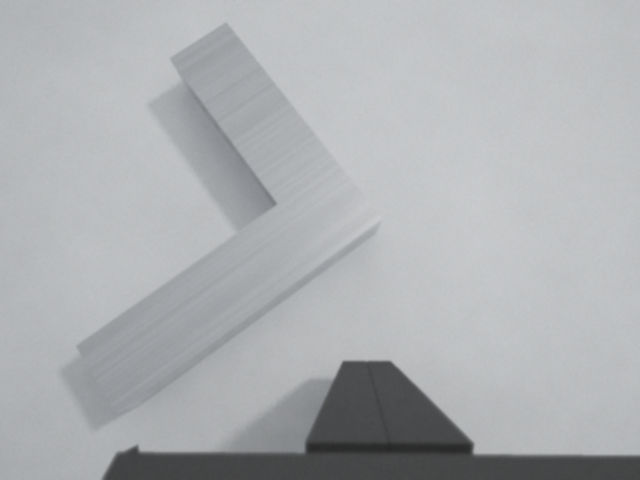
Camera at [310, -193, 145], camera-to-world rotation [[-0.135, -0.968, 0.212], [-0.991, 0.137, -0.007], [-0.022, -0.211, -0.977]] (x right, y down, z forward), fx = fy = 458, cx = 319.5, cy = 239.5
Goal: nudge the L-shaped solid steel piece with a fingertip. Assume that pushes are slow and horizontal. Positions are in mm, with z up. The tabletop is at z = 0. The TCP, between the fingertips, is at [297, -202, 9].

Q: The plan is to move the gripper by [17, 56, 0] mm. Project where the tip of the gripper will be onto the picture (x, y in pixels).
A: [167, 346]

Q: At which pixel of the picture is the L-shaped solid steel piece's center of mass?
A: [245, 217]

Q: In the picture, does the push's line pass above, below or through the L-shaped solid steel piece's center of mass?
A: Below it

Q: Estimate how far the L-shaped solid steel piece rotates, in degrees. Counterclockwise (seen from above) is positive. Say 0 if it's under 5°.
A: -15
